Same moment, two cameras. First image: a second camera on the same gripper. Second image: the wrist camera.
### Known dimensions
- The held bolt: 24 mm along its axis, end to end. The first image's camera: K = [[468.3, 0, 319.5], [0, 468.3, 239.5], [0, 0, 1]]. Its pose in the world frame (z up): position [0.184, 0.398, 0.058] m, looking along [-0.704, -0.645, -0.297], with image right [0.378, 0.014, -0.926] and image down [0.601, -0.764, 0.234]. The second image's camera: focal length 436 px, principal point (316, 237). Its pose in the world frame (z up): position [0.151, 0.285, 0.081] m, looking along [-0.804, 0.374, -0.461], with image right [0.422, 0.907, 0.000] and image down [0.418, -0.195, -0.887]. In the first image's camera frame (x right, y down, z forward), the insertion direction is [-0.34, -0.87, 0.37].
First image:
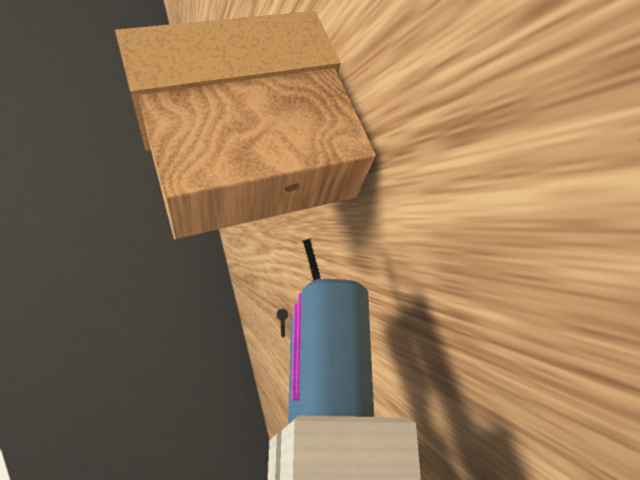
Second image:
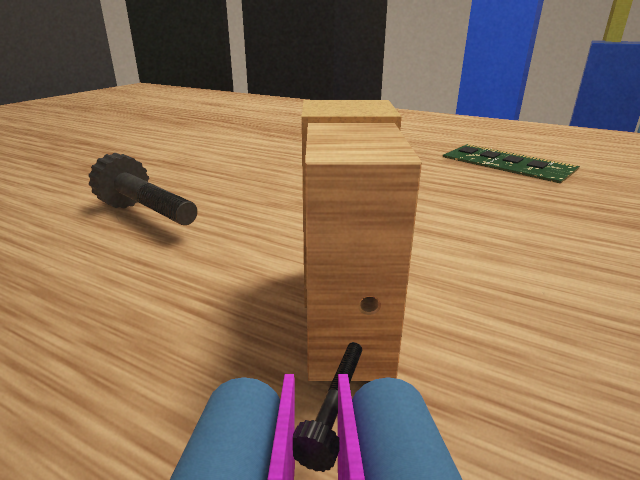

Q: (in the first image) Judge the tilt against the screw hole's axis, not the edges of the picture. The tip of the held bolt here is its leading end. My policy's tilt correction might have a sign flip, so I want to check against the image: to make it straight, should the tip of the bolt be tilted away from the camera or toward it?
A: The tip should be tilted away from the camera.

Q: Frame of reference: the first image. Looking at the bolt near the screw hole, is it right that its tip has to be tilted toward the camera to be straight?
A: No

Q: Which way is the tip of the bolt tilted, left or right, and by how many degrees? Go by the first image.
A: Right, 6 degrees

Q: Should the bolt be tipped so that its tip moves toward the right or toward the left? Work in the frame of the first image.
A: Its tip should move toward the left.

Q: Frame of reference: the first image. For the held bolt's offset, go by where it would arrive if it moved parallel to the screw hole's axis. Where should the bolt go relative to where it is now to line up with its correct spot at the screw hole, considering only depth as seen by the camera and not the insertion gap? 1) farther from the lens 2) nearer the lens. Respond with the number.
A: 2

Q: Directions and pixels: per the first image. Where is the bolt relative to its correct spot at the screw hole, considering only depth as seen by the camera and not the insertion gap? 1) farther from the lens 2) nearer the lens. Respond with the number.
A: 1
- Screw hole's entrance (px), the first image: (292, 189)
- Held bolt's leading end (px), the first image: (306, 239)
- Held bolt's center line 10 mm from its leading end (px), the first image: (316, 276)
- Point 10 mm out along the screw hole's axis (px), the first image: (304, 221)
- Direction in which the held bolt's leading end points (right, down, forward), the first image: [-0.26, -0.96, 0.04]
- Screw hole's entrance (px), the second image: (369, 305)
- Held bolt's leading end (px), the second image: (355, 347)
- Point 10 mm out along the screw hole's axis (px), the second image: (375, 336)
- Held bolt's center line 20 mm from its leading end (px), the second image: (320, 432)
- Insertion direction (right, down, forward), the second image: [0.00, -0.46, 0.89]
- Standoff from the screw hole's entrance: 13.3 mm
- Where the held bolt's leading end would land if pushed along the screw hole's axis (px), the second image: (350, 305)
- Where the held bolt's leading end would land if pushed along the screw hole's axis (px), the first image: (290, 197)
